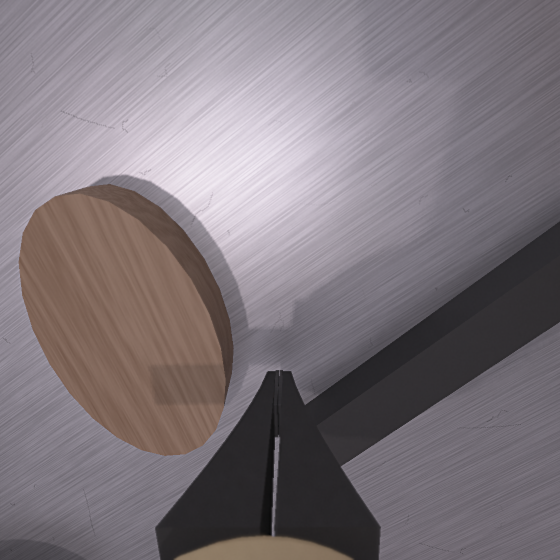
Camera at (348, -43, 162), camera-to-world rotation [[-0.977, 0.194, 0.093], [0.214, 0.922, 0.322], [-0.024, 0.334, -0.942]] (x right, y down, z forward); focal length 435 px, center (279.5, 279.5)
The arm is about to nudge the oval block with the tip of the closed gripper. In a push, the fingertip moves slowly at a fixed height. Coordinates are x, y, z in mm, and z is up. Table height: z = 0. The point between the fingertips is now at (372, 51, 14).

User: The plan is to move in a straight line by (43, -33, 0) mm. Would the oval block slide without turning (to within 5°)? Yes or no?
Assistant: Yes
